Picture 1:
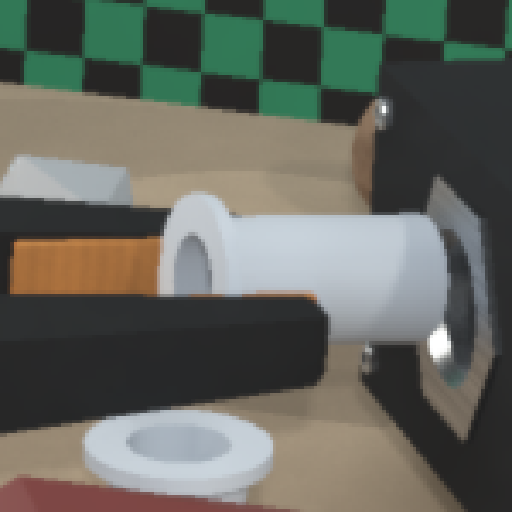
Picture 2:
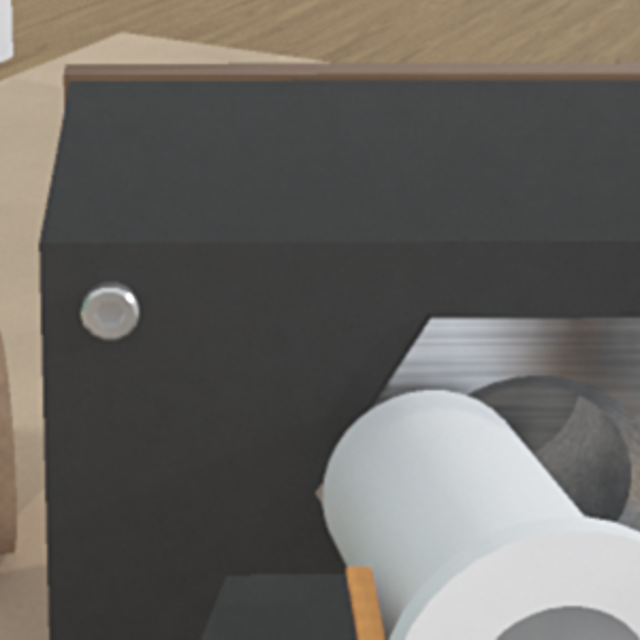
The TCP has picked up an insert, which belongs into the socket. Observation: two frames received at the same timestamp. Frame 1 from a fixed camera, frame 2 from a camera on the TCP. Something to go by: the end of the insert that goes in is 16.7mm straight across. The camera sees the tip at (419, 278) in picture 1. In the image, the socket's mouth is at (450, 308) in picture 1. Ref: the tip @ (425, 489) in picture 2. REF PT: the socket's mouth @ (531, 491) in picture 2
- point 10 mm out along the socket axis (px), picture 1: (375, 312)
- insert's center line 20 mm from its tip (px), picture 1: (279, 280)
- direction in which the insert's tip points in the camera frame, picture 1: [0.89, 0.02, 0.46]
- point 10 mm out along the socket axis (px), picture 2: (556, 556)
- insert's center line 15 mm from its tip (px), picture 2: (480, 574)
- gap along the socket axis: 1 mm
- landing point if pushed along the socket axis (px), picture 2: (422, 480)
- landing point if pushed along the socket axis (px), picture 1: (429, 277)

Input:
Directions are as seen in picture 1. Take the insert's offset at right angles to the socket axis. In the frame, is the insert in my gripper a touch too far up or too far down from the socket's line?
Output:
up

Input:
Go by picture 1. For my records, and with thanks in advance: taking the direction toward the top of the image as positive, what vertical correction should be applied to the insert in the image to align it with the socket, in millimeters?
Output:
-4 mm

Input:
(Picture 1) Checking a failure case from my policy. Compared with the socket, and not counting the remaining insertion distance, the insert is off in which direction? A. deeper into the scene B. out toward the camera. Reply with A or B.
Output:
A

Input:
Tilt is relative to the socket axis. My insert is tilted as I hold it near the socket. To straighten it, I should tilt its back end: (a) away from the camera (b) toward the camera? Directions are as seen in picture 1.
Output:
a

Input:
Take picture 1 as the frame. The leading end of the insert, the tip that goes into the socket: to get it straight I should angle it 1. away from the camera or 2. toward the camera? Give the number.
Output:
2

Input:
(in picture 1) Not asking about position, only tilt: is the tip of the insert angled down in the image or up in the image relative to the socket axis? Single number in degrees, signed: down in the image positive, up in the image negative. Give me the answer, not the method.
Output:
+2

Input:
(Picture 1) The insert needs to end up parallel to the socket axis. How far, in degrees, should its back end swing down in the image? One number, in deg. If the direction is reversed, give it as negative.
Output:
+2
